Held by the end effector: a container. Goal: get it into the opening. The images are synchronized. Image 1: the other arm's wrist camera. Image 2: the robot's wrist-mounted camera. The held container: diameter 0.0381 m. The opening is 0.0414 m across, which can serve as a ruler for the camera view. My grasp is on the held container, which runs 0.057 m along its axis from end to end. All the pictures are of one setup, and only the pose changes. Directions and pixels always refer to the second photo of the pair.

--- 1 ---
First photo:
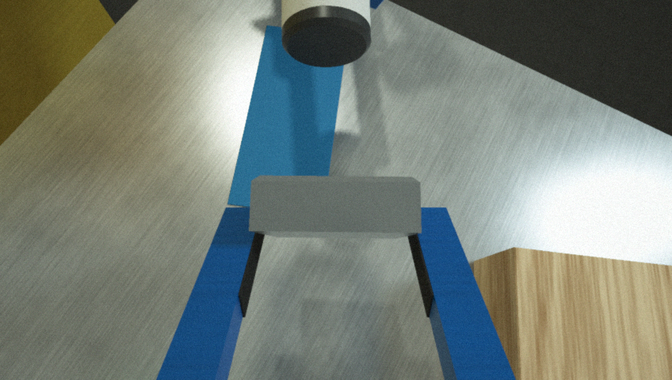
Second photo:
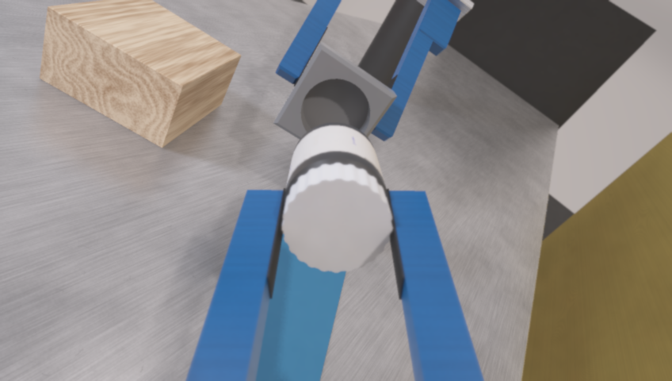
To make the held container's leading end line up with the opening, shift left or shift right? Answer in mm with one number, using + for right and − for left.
0
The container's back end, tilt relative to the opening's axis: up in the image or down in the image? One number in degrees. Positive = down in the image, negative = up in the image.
1.7

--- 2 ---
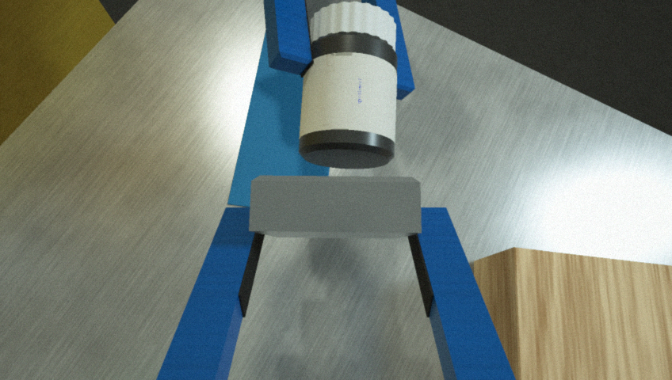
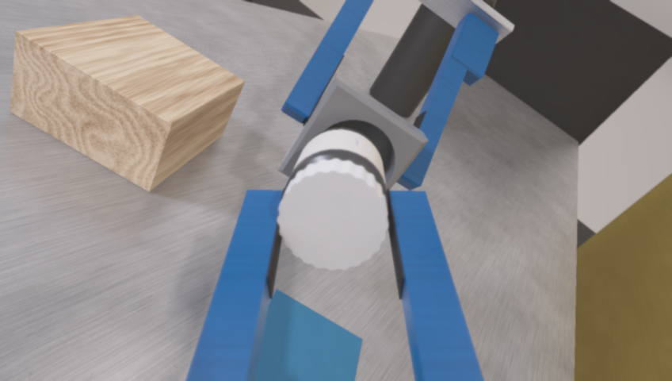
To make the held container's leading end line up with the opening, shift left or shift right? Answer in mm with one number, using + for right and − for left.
6
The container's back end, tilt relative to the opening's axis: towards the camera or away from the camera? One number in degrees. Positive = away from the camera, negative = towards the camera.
-1.8

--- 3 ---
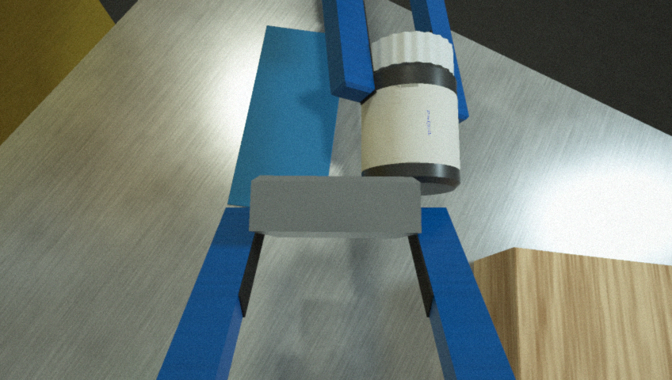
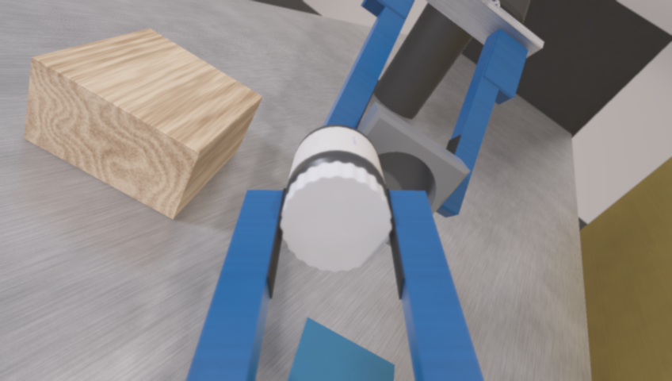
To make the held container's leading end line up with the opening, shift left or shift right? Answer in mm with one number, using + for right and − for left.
24
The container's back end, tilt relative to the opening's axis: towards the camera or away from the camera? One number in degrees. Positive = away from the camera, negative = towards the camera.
-0.1

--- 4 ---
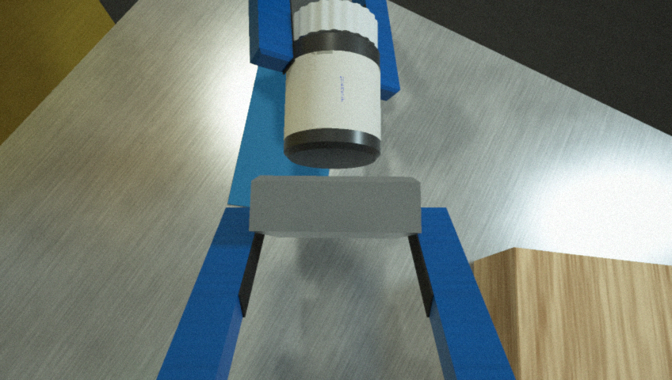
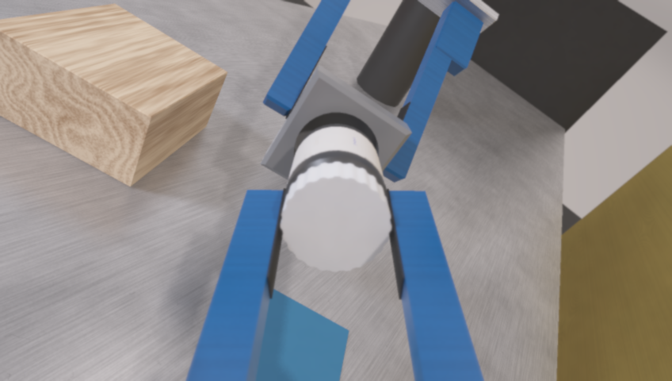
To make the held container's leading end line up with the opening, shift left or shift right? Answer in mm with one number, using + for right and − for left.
0
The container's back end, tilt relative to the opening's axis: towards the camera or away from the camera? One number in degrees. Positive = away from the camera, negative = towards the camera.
0.0

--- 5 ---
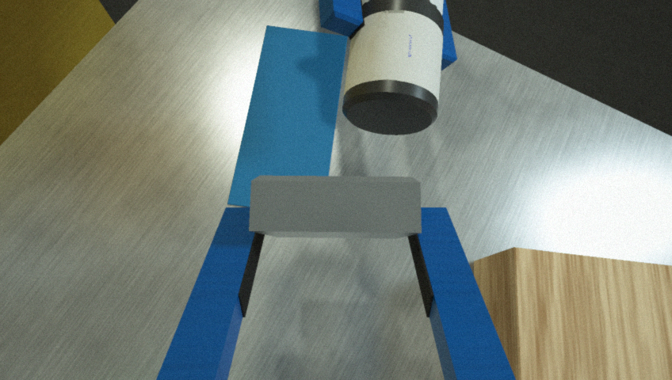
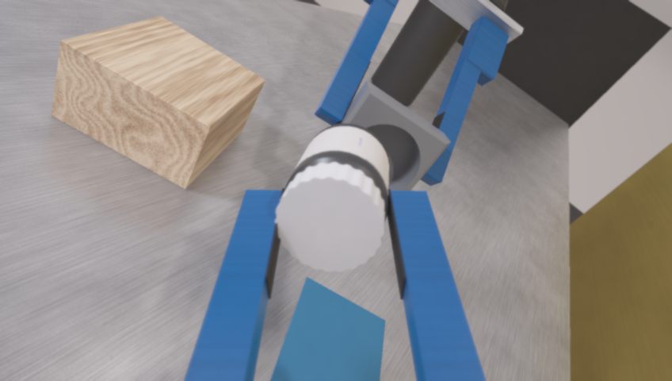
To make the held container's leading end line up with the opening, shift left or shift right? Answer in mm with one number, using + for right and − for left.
17
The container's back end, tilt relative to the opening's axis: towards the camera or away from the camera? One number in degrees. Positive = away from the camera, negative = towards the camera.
-1.7

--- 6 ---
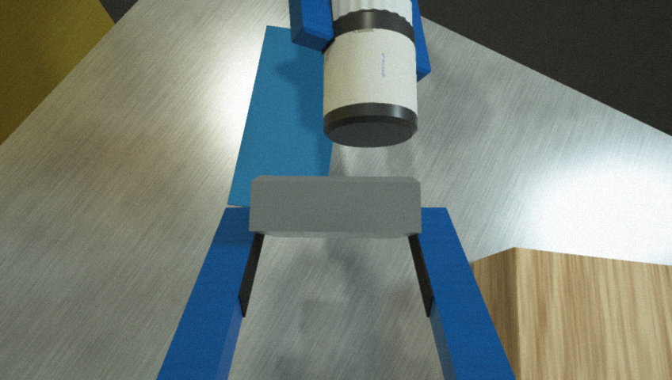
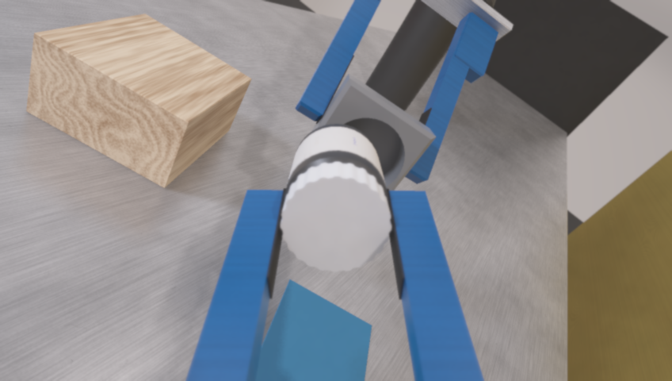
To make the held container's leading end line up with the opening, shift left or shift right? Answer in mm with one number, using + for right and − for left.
14
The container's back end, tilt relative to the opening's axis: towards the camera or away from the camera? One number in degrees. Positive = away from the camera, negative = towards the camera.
0.5
